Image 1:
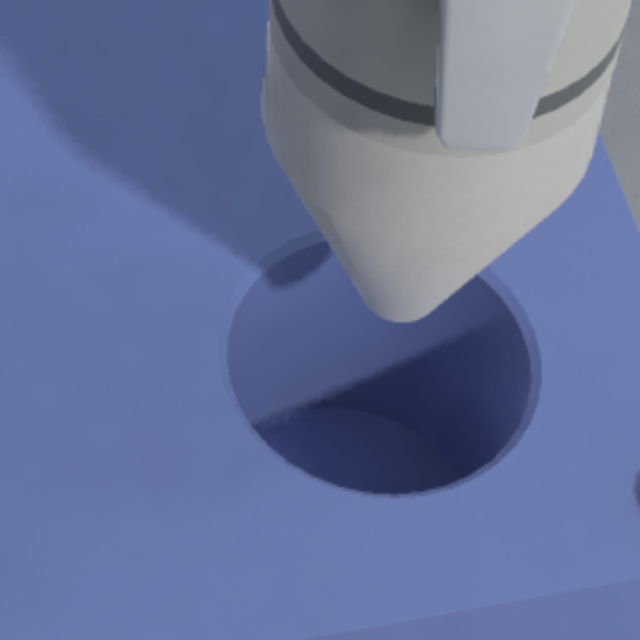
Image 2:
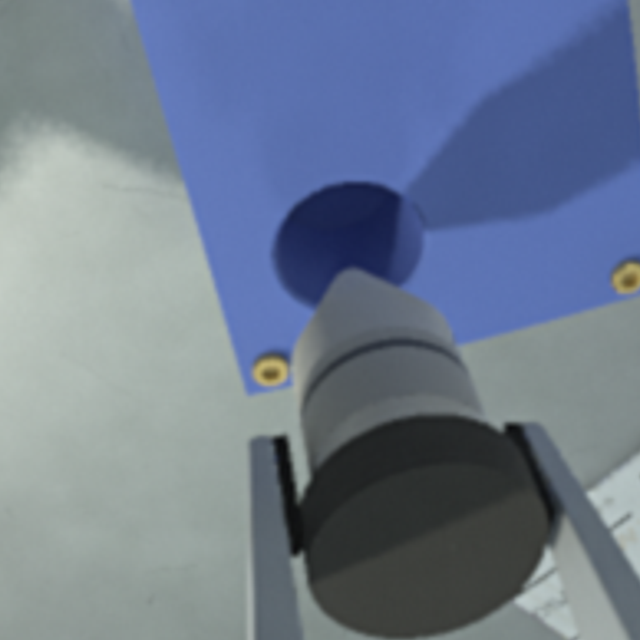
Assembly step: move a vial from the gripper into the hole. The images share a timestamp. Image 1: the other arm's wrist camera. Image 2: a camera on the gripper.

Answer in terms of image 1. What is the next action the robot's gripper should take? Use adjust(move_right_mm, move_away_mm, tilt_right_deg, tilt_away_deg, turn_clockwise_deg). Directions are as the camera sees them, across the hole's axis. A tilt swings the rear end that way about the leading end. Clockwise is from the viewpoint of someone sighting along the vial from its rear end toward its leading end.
adjust(-0.2, 1.3, 3, -1, 0)
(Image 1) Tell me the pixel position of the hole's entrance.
[381, 355]
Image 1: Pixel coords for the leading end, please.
[399, 291]
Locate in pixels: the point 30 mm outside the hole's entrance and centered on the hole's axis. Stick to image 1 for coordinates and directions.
[435, 129]
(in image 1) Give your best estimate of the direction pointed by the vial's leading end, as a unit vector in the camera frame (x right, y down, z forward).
[-0.09, 0.65, 0.76]
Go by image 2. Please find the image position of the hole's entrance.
[350, 249]
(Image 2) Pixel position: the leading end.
[351, 285]
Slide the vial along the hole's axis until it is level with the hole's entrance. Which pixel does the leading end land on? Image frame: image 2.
[342, 249]
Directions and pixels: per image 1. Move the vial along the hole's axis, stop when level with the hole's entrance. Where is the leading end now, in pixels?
[381, 368]
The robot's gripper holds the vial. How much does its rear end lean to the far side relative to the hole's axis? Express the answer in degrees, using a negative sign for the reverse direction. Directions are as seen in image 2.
-2
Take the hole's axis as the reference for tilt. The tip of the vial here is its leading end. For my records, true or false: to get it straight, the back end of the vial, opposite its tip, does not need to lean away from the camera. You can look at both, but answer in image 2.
False
